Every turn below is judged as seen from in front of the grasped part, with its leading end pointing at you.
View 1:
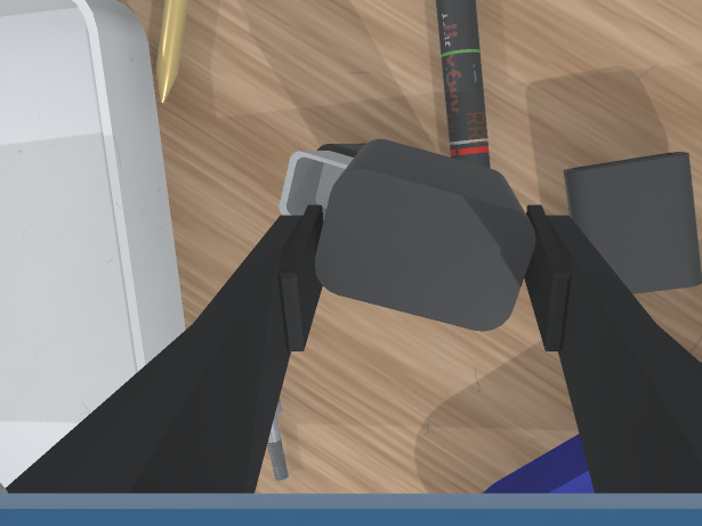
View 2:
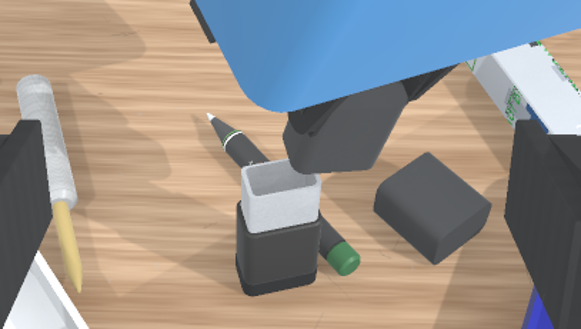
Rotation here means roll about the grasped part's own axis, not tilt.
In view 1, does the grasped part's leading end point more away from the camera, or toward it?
away
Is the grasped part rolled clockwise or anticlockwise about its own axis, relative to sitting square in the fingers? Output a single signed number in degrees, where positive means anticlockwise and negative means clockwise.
15
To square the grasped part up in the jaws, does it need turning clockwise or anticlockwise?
clockwise
